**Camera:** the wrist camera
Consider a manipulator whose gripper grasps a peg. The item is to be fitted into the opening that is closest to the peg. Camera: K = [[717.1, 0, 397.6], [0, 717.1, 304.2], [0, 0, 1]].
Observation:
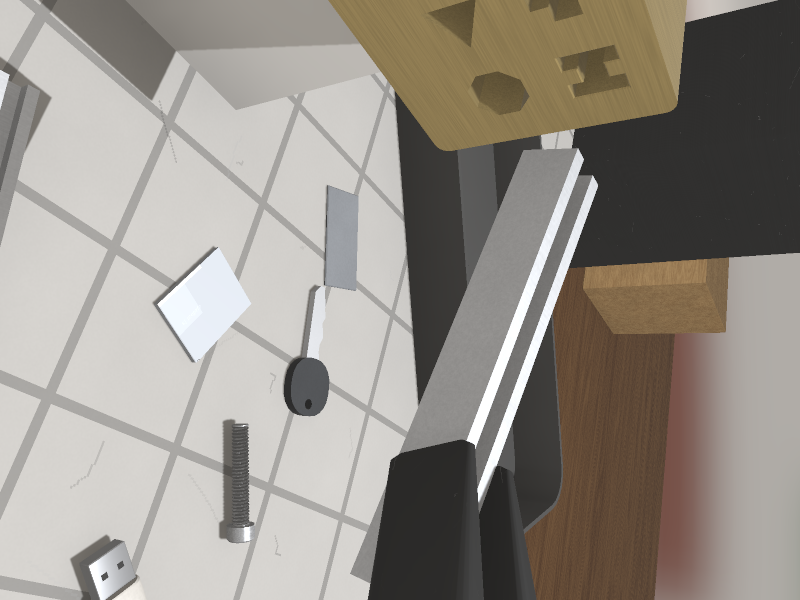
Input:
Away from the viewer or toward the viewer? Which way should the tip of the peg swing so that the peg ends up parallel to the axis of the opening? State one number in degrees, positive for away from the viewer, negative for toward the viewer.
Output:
4
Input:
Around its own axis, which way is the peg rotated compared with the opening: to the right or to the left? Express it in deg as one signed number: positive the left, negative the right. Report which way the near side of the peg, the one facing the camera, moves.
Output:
2
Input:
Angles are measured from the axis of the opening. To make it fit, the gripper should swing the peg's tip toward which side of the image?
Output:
Left
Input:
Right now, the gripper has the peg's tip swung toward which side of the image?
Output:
Right
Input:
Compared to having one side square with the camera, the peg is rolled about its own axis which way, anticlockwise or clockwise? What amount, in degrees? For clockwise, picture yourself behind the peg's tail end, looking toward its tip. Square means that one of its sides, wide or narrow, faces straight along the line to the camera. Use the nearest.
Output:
Anticlockwise, 34°
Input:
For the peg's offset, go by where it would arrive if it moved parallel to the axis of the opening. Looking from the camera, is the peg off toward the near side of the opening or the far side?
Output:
Near side
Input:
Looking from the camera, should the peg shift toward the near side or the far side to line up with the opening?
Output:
Far side
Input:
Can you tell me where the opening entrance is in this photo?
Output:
[593, 73]
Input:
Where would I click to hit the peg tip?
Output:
[561, 167]
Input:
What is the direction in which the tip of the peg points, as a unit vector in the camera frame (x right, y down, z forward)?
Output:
[0.38, -0.87, 0.31]
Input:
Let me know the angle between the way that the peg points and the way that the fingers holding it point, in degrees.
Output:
26°
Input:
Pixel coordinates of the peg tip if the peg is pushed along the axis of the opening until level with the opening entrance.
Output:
[579, 61]
